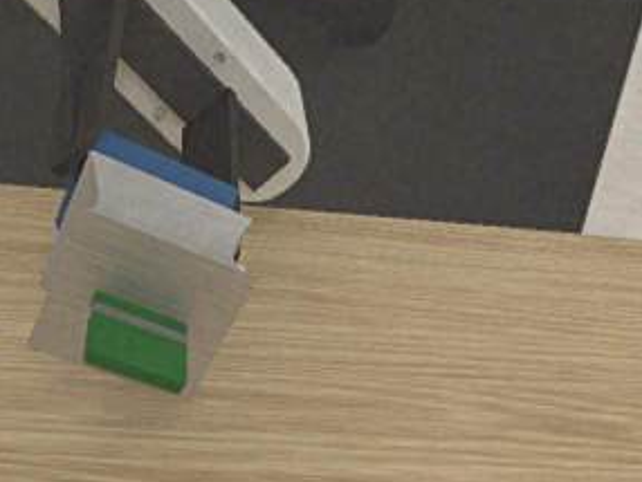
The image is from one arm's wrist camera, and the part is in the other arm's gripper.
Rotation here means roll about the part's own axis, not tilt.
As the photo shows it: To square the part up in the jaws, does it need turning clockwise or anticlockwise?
Clockwise
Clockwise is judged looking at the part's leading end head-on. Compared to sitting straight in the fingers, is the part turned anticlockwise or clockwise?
Anticlockwise
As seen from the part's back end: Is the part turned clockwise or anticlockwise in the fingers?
Clockwise
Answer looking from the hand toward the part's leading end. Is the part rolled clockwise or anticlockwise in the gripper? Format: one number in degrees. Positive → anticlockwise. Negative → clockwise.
-22
